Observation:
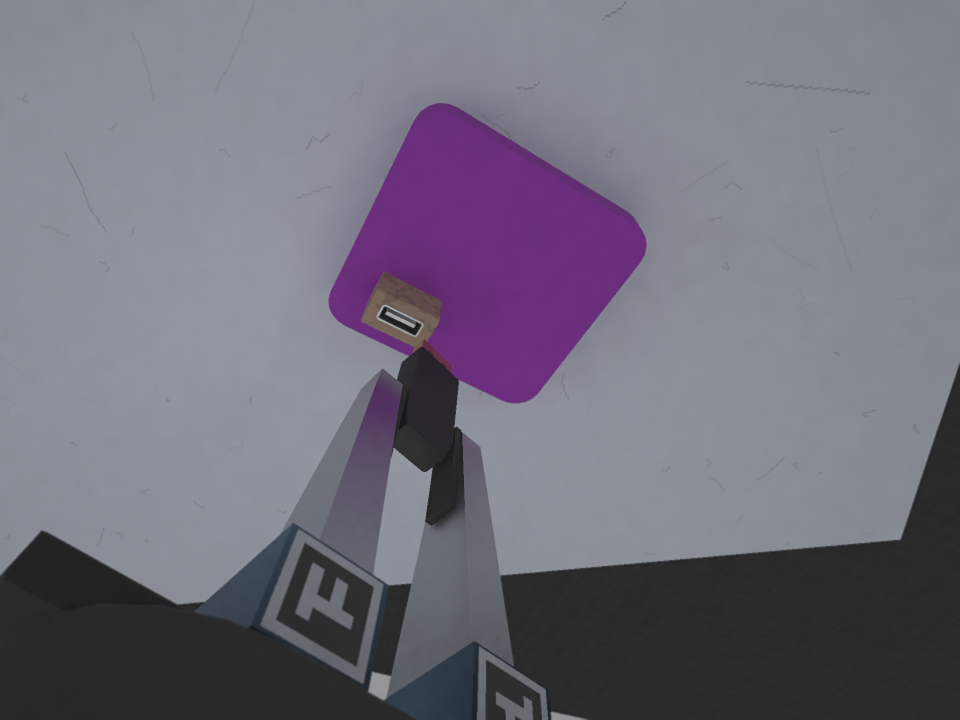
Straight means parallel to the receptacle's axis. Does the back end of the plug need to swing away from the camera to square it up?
Yes
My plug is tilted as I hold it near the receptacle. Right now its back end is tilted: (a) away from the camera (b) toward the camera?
b
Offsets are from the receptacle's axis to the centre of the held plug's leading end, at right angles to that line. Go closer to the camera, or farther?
Closer.
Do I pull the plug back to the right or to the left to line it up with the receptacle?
left
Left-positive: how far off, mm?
-12 mm
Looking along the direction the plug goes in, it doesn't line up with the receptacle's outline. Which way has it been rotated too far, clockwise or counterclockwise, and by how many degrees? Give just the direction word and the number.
clockwise 18
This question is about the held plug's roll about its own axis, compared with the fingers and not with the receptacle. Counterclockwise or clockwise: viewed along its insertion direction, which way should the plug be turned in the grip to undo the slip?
It should be turned counterclockwise in the grip.
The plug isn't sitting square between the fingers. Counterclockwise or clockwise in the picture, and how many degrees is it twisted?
Clockwise, 3°
